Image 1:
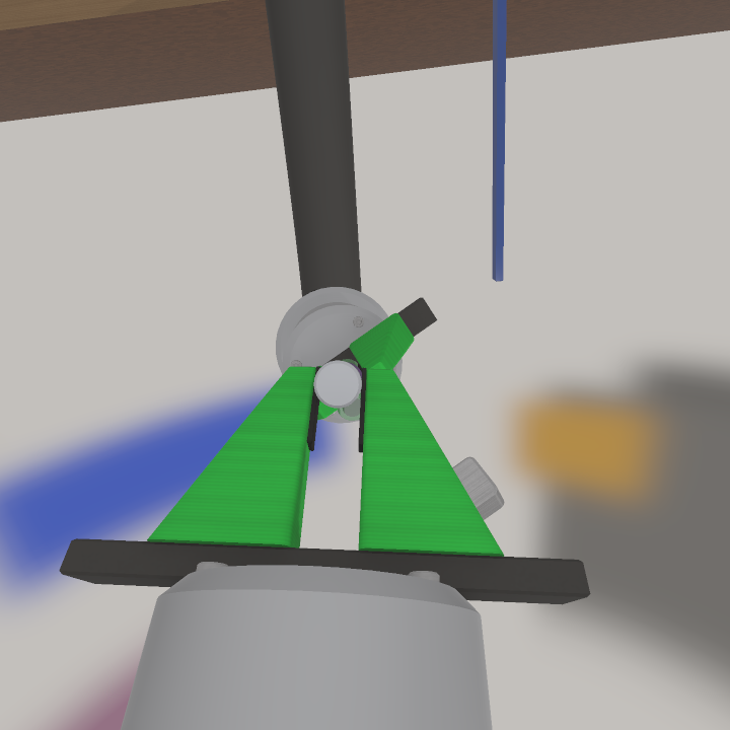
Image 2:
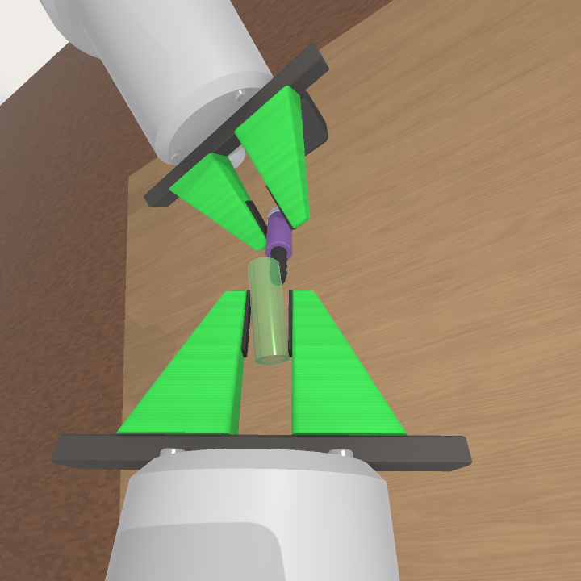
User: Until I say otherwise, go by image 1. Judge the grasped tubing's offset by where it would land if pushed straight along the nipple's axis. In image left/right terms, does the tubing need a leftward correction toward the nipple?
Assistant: Yes

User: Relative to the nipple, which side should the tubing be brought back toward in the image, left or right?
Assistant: Left

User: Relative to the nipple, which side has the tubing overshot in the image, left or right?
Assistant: Right

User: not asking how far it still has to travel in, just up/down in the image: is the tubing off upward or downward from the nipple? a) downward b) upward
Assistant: a

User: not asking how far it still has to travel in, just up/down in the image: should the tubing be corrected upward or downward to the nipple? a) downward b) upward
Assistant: b

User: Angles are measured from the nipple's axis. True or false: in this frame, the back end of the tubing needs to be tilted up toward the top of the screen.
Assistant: False

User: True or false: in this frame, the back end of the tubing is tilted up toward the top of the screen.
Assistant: True

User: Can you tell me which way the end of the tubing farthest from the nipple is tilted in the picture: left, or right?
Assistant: Left

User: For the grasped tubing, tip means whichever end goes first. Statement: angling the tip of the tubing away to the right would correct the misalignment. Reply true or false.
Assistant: false

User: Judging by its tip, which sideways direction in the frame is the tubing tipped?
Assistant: Right
